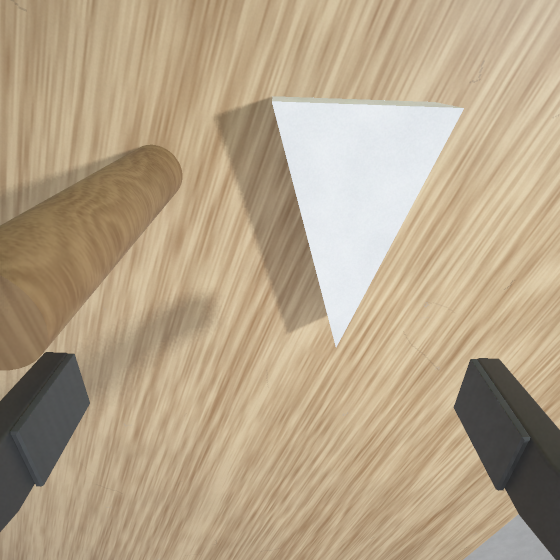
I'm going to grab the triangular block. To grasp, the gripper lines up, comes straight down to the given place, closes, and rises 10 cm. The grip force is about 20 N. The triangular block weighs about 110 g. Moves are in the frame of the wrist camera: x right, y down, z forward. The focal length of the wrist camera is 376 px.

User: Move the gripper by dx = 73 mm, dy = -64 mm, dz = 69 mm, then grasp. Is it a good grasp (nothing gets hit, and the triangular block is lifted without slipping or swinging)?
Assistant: No

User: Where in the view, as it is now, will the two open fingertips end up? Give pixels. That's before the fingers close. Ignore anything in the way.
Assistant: (326, 194) and (549, 199)

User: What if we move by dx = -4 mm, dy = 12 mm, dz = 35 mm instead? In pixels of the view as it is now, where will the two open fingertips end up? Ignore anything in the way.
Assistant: (123, 386) and (403, 390)

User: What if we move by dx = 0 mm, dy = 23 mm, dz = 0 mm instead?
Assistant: (83, 465) and (460, 469)

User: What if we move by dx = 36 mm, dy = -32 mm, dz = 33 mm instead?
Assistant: (233, 262) and (517, 267)

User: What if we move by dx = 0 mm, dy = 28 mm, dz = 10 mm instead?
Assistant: (101, 464) and (444, 468)

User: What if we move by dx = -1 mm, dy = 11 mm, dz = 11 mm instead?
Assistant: (98, 407) and (440, 411)

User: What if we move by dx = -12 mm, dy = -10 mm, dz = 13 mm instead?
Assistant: (66, 333) and (401, 338)
